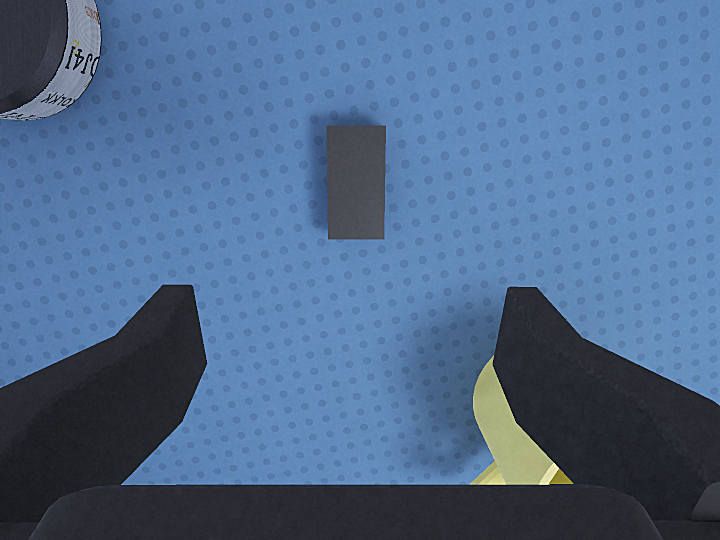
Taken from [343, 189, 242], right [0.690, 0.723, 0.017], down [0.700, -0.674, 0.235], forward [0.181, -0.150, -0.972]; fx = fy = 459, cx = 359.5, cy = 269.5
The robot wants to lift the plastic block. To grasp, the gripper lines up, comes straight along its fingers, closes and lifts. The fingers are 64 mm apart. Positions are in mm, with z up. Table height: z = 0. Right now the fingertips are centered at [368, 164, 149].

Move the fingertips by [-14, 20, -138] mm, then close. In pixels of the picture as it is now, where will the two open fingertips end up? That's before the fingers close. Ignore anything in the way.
[295, 181] and [424, 183]

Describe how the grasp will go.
It's held firmly, and lifts cleanly.

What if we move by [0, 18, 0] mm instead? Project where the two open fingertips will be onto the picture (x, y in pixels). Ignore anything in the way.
[258, 270] and [564, 272]

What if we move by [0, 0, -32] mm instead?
[237, 286] and [464, 288]

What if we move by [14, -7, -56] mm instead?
[269, 309] and [458, 310]

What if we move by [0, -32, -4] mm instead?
[114, 409] and [390, 410]

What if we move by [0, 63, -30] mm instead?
[403, 124] and [649, 127]

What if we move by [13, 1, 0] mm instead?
[246, 364] and [538, 365]
